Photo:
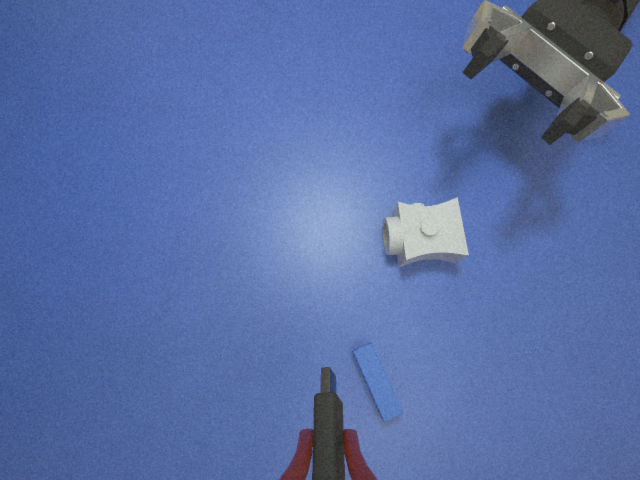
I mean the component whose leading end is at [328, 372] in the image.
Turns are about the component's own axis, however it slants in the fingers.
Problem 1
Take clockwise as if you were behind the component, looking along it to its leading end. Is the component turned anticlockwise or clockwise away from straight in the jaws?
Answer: anticlockwise
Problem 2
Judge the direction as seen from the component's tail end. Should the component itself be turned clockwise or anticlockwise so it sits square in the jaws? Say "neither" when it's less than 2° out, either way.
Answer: clockwise
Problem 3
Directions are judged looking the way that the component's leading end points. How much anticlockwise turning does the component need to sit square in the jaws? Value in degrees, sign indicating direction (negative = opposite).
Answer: -15
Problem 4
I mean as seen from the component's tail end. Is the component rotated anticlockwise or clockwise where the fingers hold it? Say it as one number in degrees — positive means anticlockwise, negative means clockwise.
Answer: 15
